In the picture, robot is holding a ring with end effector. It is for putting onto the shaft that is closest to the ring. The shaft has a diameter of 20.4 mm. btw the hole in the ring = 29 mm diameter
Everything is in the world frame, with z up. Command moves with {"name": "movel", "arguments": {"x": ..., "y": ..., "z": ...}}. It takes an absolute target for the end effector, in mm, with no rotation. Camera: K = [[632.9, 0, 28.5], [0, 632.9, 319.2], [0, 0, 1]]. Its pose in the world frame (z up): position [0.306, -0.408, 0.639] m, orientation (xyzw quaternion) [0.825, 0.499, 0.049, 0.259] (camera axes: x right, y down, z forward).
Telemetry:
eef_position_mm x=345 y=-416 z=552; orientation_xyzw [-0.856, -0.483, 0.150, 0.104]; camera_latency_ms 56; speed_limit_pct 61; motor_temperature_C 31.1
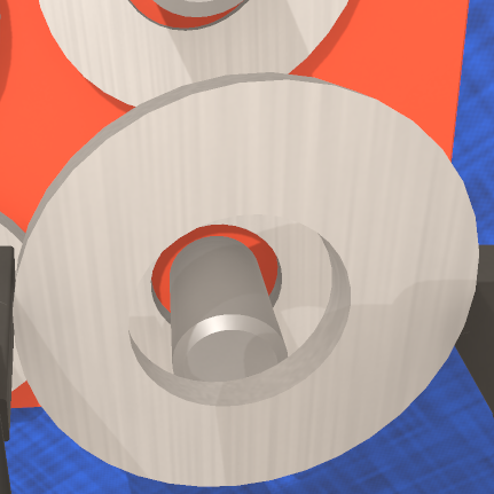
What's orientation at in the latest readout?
[-0.856, -0.483, 0.150, 0.104]
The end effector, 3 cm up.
{"name": "movel", "arguments": {"x": 345, "y": -416, "z": 582}}
